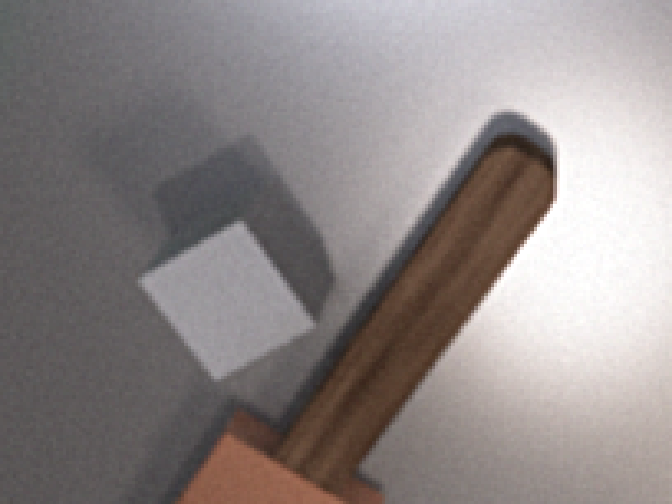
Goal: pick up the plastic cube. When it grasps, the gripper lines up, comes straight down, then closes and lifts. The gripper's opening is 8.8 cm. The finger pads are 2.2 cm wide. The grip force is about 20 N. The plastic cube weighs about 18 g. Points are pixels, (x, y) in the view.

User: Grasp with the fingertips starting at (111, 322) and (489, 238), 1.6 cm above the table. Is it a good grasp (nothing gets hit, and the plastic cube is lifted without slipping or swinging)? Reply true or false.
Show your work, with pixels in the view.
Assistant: Way in: clear.
The fingers overlap it by 1.1 cm from their tips.
Width at the pads: 2.7 cm
Once gripped, the pads press on it head-on.
Weight: about 18 g
Center of mass: (241, 279), 0.3 cm horizontally from the middle of where it's gripped
The pads can hold that.
Answer: true
